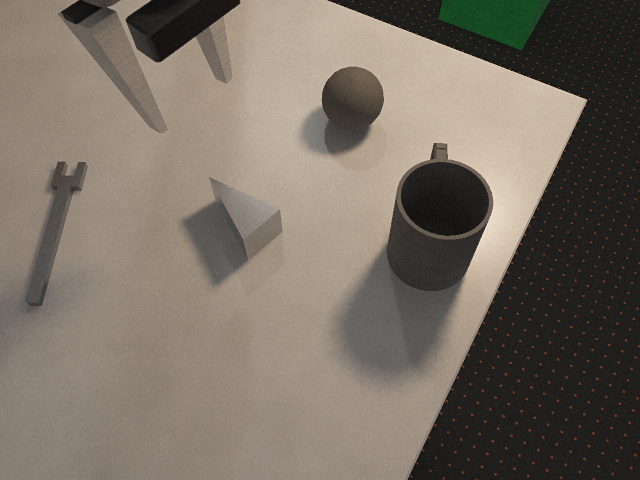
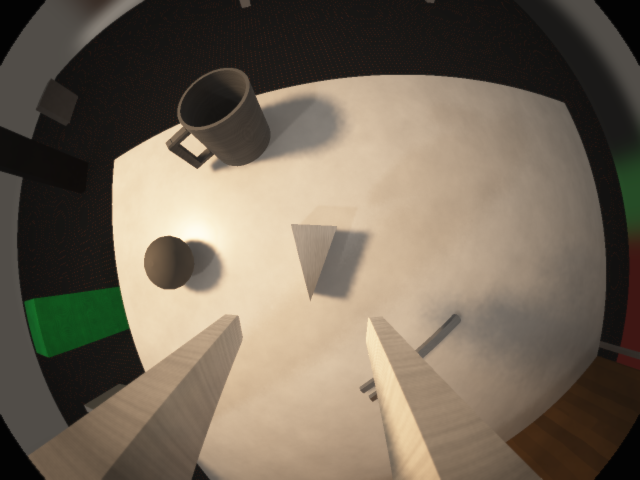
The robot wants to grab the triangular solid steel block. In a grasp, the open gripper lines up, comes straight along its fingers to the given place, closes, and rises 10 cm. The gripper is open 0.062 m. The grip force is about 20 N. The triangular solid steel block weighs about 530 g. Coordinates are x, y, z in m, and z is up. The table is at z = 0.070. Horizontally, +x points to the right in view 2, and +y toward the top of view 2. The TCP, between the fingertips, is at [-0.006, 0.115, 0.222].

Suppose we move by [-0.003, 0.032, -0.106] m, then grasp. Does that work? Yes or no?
No

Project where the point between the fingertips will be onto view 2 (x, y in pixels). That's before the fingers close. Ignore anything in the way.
[308, 257]

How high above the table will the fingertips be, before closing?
0.047 m

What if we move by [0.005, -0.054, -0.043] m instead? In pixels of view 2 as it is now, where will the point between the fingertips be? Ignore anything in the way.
[316, 377]

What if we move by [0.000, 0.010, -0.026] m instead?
[306, 299]

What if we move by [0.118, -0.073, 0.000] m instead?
[479, 408]

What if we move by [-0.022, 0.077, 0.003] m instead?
[256, 169]
